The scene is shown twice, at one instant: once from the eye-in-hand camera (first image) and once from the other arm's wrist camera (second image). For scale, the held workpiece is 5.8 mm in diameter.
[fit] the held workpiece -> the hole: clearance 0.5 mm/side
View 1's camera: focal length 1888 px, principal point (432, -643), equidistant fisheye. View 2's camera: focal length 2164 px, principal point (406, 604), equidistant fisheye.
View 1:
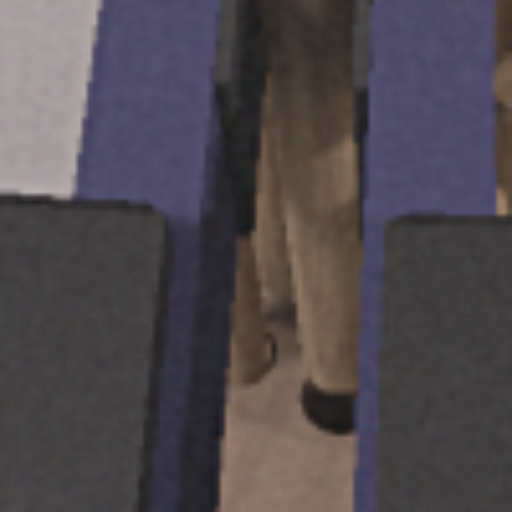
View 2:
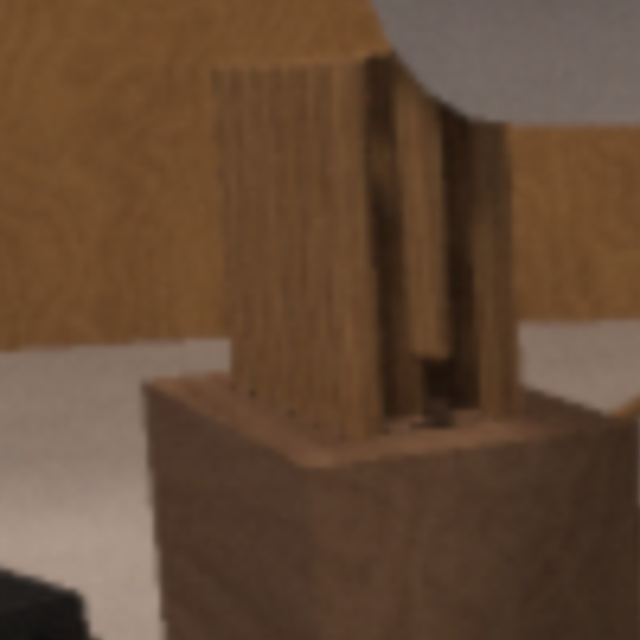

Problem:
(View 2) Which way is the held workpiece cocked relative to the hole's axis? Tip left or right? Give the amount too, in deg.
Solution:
0 degrees
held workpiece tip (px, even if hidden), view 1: (340, 363)
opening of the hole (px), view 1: (340, 398)
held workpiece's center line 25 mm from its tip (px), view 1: (329, 240)
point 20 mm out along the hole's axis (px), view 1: (333, 313)
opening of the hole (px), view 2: (433, 424)
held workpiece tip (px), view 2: (430, 359)
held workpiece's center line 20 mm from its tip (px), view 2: (422, 207)
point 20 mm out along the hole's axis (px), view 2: (424, 273)
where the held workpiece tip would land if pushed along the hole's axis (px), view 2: (433, 424)
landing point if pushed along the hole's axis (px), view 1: (343, 398)
